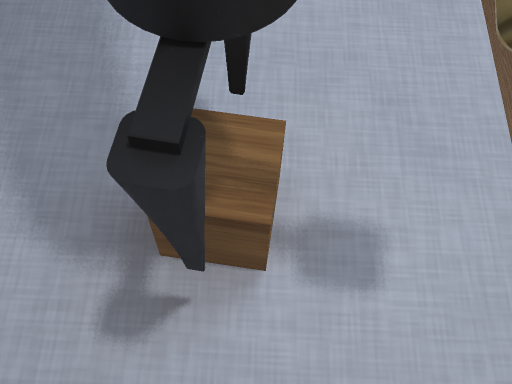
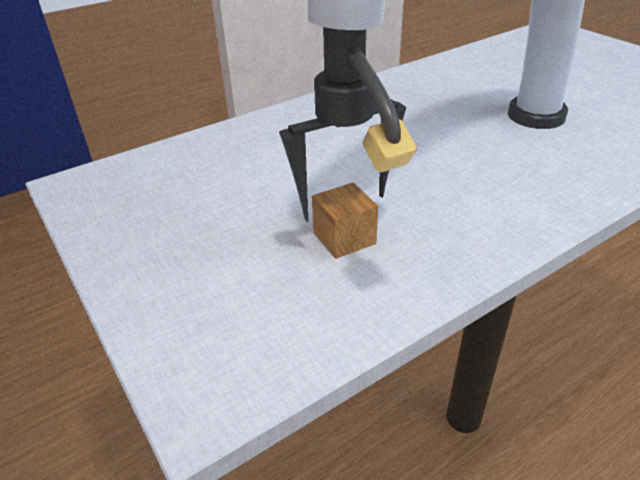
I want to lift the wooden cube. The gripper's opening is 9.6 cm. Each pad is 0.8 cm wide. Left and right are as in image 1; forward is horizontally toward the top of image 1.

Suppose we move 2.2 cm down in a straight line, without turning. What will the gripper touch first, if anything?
Nothing
